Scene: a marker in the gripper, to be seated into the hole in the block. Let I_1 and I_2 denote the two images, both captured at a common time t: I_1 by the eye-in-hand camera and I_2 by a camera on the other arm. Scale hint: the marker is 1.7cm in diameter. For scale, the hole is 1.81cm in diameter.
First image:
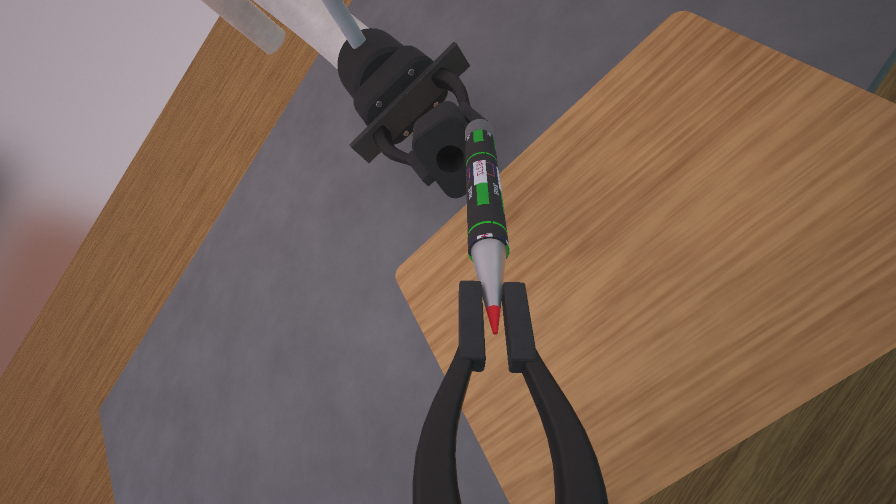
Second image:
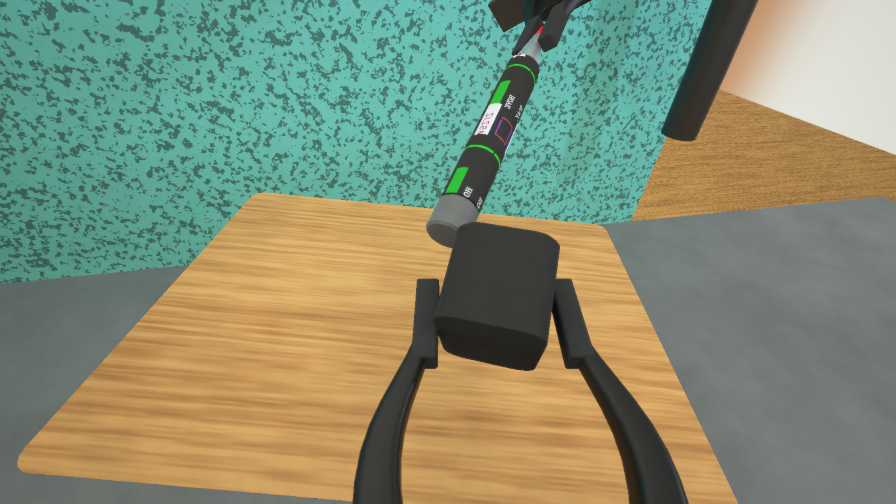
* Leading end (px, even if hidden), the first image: x=479, y=131
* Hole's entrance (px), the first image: x=450, y=159
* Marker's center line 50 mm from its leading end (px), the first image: x=482, y=176
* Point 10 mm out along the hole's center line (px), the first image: x=451, y=165
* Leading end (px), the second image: x=445, y=236
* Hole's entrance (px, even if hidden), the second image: x=508, y=258
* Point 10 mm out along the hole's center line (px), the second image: x=512, y=236
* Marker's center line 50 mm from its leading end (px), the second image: x=487, y=146
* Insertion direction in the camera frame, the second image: [-0.24, 0.87, -0.44]
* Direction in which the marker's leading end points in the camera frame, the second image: [-0.36, 0.80, -0.47]
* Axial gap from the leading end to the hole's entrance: 2.0 mm
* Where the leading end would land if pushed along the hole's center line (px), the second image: x=444, y=240
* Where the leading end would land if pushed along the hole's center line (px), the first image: x=478, y=130
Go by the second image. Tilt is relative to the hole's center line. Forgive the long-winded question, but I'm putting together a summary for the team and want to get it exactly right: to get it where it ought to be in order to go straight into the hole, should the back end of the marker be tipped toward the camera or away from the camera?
Toward
